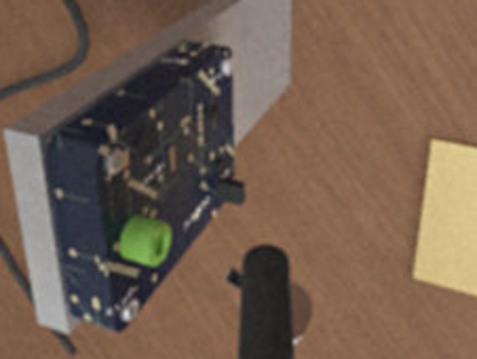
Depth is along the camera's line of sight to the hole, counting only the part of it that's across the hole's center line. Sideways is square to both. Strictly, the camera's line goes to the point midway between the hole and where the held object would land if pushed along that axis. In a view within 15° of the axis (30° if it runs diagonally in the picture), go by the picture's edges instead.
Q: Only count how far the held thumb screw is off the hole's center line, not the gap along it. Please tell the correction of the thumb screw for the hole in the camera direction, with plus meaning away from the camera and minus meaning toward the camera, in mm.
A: +5.1 mm
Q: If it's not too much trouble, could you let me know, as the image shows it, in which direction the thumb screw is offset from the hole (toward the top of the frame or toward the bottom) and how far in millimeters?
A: Toward the bottom of the frame, 2.0 mm
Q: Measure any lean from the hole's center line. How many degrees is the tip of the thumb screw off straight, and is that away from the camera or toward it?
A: 21°, toward the camera
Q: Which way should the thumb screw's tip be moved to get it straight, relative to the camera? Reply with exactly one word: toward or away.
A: away
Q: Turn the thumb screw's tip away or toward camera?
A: away
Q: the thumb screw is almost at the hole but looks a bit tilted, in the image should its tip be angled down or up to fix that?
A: its tip should be angled down.
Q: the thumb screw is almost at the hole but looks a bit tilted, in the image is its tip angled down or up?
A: its tip is angled up.
